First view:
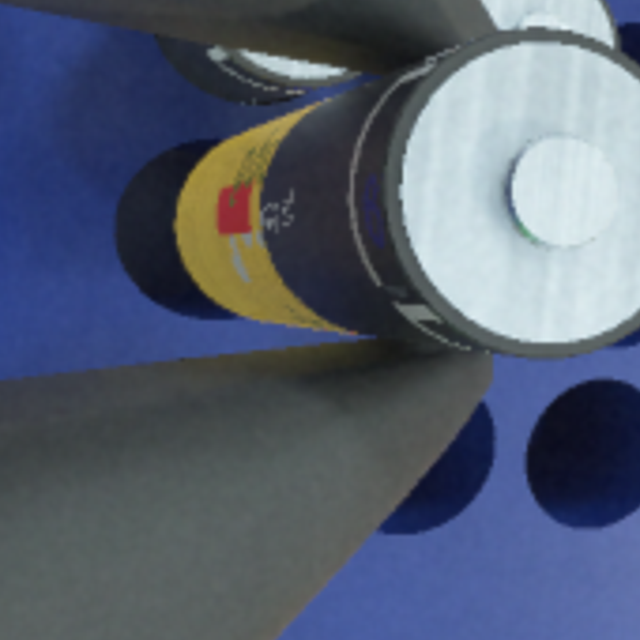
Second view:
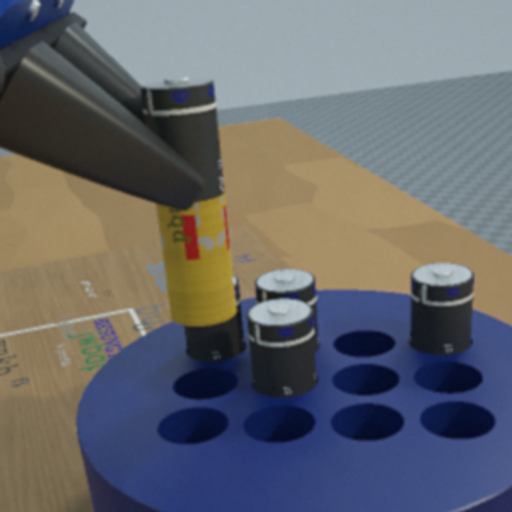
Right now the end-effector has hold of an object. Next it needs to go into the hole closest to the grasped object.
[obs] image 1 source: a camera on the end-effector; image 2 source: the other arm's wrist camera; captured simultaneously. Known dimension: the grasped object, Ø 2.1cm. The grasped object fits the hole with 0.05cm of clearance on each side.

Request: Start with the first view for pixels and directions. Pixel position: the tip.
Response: (287,224)

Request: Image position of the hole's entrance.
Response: (221,229)

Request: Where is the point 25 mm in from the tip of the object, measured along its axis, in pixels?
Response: (353,216)

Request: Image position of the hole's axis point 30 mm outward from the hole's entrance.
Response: (279,237)

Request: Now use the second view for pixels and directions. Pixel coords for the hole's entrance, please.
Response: (205,383)

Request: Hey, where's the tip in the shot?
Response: (203,314)

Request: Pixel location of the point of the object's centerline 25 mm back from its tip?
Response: (194,238)

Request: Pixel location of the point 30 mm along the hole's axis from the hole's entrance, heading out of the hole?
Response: (195,300)

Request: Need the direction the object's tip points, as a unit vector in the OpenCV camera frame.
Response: [0.07, 0.89, 0.45]

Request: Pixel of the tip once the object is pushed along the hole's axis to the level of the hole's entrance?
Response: (211,381)

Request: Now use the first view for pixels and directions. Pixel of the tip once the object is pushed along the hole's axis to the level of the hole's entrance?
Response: (240,220)

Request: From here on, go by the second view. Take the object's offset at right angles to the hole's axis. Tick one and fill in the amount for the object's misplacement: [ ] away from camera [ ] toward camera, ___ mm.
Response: Away from camera, 1.0 mm

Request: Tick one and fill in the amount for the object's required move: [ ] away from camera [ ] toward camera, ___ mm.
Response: Toward camera, 1.0 mm

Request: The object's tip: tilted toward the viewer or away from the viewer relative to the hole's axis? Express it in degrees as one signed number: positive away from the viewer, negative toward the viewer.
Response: -3

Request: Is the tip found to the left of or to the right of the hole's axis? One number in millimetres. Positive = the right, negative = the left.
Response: 2.1

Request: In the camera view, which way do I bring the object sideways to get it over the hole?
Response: To the left

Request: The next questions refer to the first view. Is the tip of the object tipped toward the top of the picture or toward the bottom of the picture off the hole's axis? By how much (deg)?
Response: 3 degrees down

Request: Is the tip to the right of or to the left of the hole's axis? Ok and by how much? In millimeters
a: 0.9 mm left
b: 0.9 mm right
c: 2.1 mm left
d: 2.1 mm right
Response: d

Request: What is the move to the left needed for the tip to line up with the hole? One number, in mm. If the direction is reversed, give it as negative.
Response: 2.1
